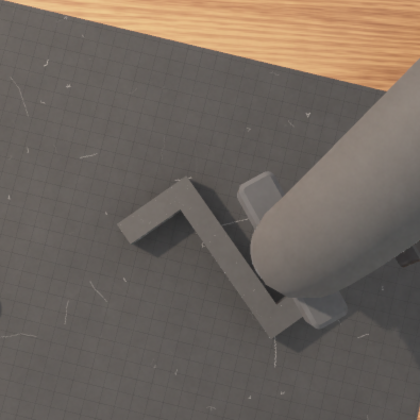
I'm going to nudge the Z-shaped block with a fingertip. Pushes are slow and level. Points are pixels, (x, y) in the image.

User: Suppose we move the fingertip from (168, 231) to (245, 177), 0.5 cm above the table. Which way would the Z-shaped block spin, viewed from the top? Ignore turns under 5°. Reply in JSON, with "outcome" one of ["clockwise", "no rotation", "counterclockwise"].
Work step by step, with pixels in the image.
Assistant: In the image, it goes mostly right.
The center of mass is at (227, 256).
The push's line passes above the center of mass.
Pushing right, above the center of mass, turns it clockwise.
Answer: {"outcome": "clockwise"}
